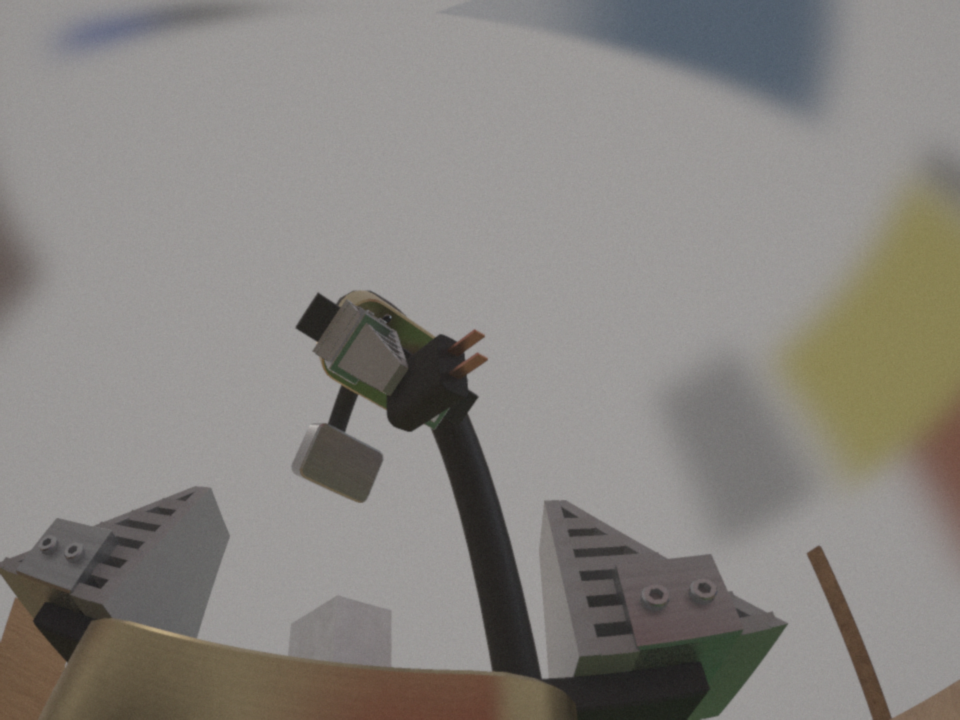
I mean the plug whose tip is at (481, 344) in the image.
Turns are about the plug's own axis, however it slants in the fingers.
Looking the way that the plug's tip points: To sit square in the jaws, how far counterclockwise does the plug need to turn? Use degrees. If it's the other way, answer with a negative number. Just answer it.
10

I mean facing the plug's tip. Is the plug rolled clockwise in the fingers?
no

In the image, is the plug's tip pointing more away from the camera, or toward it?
toward

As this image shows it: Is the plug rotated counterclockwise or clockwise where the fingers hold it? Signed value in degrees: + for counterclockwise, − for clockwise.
10
